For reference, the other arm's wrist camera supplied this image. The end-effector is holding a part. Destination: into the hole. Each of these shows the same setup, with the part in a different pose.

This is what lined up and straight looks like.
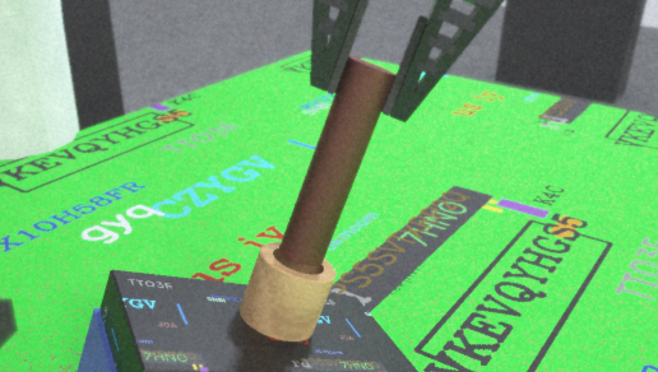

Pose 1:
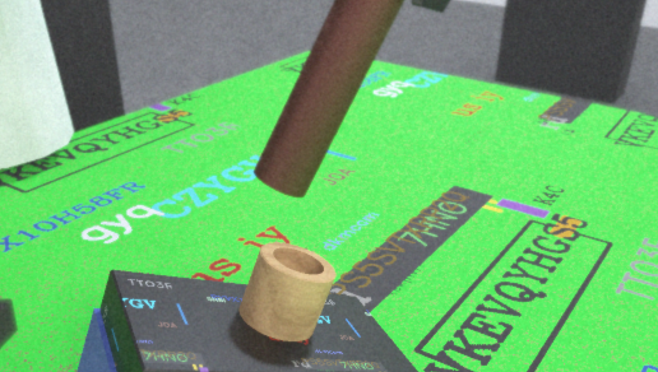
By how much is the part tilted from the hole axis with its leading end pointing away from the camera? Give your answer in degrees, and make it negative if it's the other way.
0

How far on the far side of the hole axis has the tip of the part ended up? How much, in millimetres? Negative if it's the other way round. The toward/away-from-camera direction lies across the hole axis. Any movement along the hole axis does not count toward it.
-30.3

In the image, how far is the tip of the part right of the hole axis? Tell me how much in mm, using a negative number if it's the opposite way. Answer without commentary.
-11.5
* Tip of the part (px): (279, 182)
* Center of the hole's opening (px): (298, 260)
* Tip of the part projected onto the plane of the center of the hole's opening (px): (242, 289)
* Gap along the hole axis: 29.1 mm
